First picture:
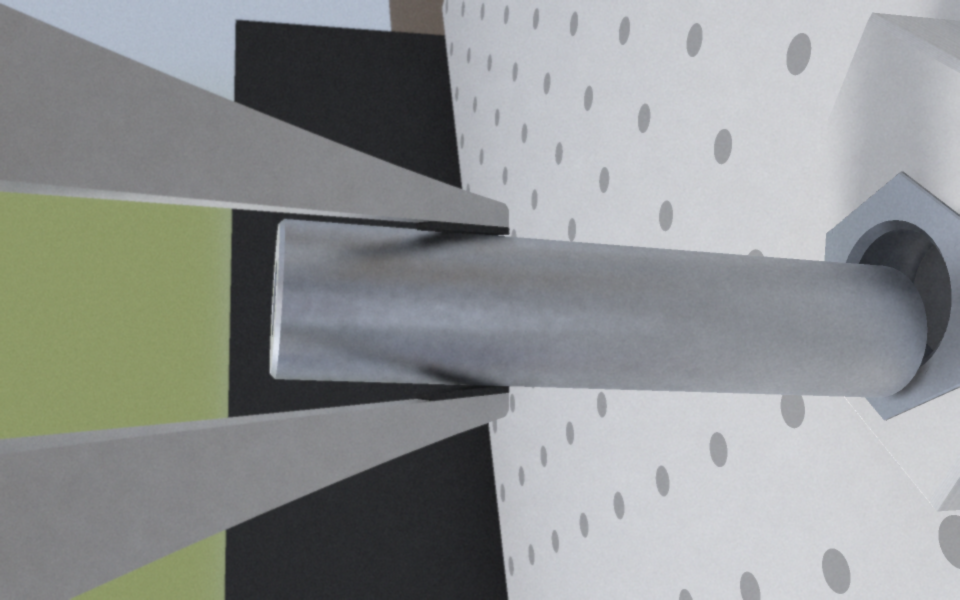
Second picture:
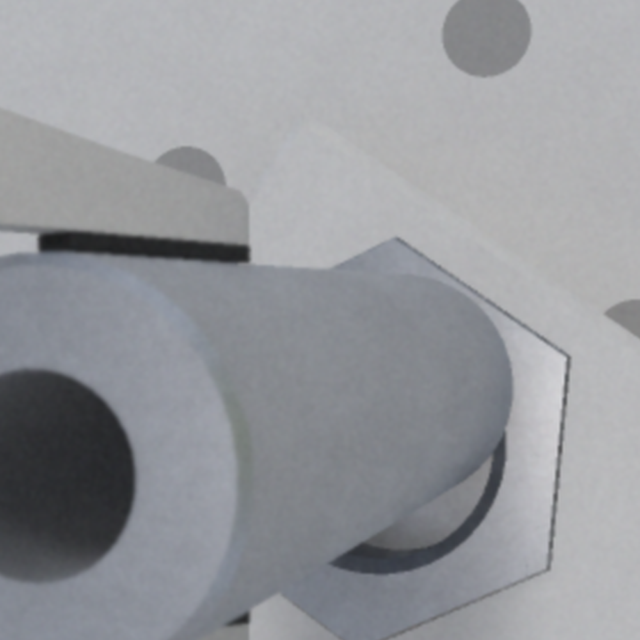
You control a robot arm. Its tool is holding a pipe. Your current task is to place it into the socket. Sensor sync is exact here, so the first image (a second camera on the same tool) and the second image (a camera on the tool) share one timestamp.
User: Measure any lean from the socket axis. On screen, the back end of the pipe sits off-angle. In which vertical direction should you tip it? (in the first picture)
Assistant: Down
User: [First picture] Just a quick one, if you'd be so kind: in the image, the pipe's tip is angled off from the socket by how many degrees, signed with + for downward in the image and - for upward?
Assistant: +3.2°
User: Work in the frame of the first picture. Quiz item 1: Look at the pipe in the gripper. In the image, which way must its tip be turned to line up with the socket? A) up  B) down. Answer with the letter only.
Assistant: A
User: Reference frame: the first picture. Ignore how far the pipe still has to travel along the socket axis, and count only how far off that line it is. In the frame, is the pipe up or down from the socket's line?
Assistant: It's down from the line in the frame.
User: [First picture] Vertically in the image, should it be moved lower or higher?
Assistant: Higher
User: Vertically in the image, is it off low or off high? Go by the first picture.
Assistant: Low
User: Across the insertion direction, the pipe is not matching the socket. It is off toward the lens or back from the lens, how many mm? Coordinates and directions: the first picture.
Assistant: Back from the lens, 3.5 mm.
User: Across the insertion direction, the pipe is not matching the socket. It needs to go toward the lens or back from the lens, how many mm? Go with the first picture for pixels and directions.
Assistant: Toward the lens, 3.5 mm.
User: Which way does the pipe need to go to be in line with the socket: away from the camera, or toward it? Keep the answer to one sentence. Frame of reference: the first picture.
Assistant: It needs to go toward the camera.
